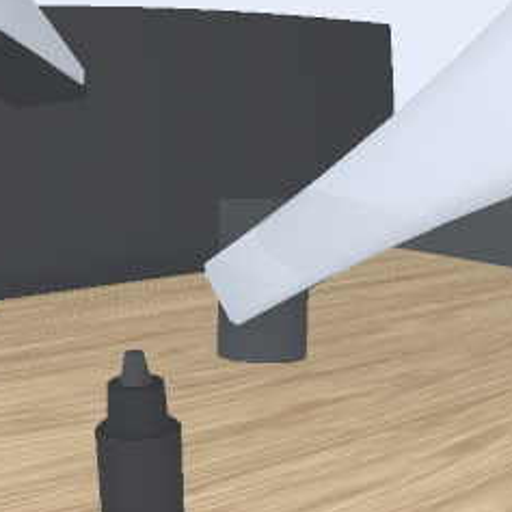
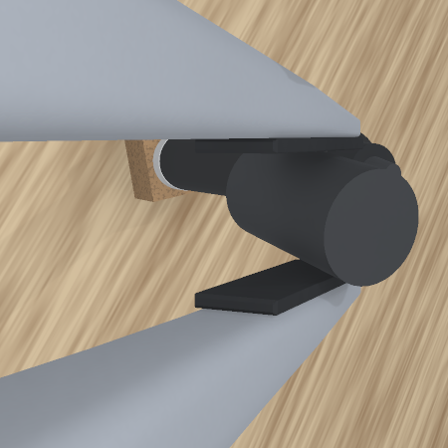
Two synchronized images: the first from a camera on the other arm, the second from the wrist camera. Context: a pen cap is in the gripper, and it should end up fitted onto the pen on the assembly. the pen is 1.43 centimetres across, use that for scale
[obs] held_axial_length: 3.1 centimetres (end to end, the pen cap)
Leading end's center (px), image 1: [261, 356]
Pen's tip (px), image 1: [134, 352]
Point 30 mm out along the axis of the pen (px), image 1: [126, 217]
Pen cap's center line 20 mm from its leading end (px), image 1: [264, 257]
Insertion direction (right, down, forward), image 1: [0.06, 0.98, 0.21]
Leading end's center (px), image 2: [270, 187]
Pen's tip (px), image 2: [393, 173]
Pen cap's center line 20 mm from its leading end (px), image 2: [331, 211]
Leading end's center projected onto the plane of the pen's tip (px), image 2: [264, 186]
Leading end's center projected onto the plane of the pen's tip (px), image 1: [261, 367]
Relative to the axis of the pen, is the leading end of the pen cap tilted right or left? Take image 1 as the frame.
Left
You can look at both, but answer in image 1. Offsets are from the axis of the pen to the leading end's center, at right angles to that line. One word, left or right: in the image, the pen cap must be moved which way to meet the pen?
left
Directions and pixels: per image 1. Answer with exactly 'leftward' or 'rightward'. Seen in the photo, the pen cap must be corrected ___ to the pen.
leftward
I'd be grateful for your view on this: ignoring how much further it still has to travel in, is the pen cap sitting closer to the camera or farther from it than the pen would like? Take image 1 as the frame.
closer
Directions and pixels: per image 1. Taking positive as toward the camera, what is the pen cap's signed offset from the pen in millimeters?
+14.9 mm
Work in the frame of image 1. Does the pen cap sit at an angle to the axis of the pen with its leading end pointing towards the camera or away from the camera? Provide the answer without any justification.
Towards
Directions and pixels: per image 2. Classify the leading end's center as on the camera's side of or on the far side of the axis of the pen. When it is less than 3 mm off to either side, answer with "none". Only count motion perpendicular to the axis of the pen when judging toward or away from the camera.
Camera's side
